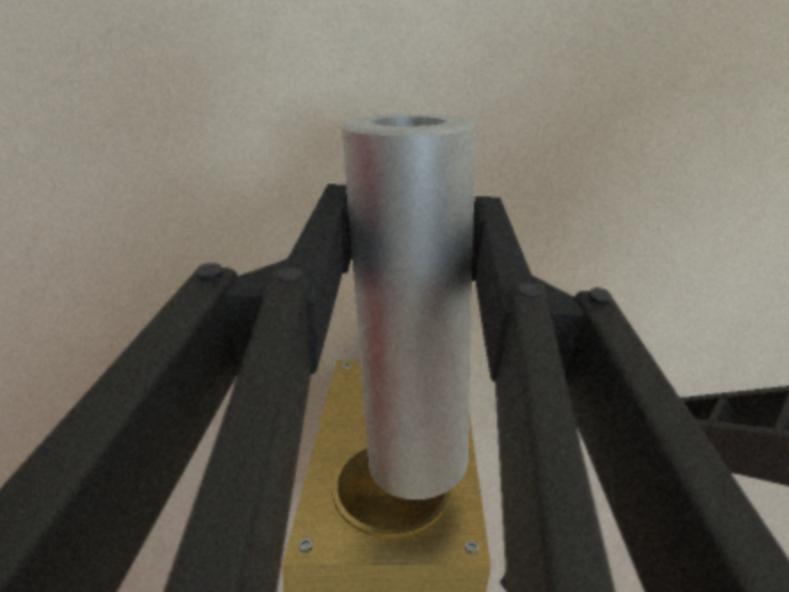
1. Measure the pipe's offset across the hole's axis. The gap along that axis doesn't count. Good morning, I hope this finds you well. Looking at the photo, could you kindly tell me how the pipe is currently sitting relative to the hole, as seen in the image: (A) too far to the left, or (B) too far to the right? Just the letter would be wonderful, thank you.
B
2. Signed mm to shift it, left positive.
8.3 mm
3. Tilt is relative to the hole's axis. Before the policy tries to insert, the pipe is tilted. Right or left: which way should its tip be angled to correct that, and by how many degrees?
Left, 6 degrees
